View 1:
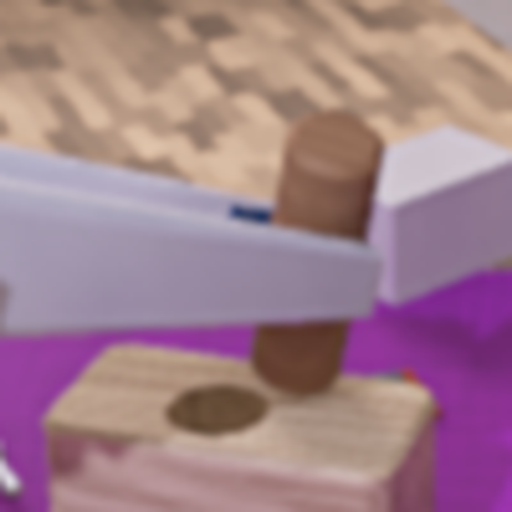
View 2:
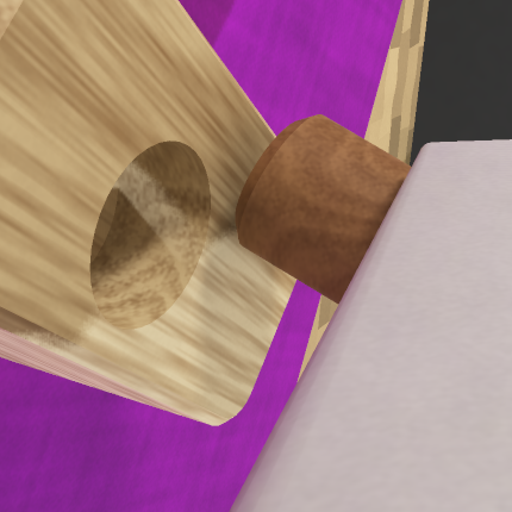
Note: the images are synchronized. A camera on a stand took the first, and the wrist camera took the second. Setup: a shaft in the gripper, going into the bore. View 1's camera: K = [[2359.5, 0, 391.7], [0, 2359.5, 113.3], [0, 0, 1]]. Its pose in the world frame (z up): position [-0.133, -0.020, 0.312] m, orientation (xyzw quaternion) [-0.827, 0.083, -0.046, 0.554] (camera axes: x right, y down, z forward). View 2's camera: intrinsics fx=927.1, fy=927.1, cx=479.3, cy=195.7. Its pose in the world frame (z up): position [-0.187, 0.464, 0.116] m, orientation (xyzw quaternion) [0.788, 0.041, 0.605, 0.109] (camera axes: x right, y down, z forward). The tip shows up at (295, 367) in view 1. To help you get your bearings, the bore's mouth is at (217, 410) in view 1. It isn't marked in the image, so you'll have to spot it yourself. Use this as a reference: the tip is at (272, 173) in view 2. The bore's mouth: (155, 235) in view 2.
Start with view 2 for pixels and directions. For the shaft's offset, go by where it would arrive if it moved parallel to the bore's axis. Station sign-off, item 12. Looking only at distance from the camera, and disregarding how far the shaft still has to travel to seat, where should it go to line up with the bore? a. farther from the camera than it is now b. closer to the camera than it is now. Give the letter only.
b
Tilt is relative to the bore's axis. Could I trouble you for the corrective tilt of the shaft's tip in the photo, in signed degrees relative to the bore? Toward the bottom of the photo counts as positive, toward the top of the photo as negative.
+16°
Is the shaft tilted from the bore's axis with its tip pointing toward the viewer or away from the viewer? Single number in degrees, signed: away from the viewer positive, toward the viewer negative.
-10
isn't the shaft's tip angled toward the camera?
yes
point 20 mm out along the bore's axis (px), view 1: (213, 329)
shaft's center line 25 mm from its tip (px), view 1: (309, 287)
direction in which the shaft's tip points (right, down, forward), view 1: [-0.15, 0.77, 0.62]
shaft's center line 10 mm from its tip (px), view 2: (333, 210)
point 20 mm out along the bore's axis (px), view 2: (303, 275)
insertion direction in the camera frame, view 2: [-0.94, -0.22, 0.24]
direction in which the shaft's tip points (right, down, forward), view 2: [-0.86, -0.50, 0.09]
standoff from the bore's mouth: 4 mm
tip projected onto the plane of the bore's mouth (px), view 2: (244, 167)
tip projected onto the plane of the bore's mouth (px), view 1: (295, 384)
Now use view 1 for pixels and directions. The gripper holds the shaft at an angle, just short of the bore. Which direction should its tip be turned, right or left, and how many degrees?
Right, 8 degrees
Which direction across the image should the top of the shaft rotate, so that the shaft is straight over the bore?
Left
